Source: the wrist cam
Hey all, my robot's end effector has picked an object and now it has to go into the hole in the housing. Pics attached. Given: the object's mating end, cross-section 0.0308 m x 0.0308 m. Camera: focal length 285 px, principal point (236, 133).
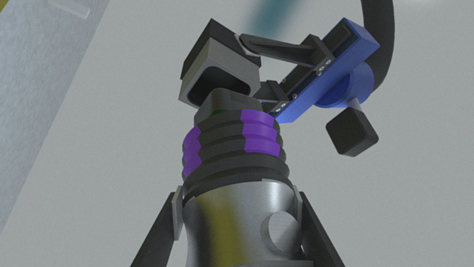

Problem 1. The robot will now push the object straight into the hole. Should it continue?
No. Swing the object's back end 6° to the left and 9° nearer to the camera, pivoting on its tip. Roll it 5° clockwise, as seen from its back end. Shift the object 5.6 mm to the left and 10.6 mm further from the camera. Then push it straight in.
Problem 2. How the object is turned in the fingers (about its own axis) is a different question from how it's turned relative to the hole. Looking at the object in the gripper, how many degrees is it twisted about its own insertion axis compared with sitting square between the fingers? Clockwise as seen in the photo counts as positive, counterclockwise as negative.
30°
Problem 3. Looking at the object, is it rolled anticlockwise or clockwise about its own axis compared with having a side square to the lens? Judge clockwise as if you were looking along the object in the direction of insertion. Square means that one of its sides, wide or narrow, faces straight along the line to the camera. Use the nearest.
Clockwise
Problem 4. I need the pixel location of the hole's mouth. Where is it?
(218, 93)
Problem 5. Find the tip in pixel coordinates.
(227, 109)
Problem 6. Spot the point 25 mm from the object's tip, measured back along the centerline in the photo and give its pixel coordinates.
(230, 147)
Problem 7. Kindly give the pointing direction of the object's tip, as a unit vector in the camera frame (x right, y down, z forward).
[-0.10, -0.83, 0.55]
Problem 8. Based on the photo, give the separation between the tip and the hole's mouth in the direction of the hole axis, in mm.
26.8
